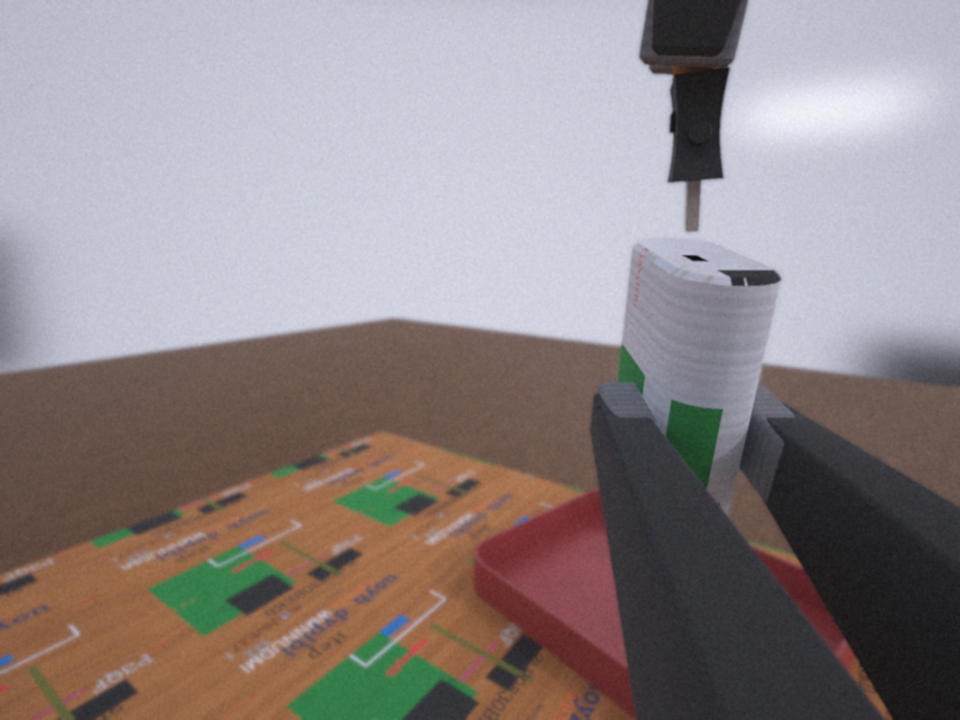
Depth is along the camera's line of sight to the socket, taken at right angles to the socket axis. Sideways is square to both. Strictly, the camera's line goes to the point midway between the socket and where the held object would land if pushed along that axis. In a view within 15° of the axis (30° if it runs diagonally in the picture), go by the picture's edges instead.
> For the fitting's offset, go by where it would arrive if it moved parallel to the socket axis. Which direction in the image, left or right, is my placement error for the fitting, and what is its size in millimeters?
Left, 1 mm
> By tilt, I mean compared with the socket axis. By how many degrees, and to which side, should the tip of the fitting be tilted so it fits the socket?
6° to the left
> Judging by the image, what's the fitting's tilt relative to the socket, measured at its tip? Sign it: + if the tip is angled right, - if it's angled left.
6°
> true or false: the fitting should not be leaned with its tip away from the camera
false
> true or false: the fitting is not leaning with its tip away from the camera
true
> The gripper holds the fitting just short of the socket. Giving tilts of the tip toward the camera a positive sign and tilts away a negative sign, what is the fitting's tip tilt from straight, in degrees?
+3°
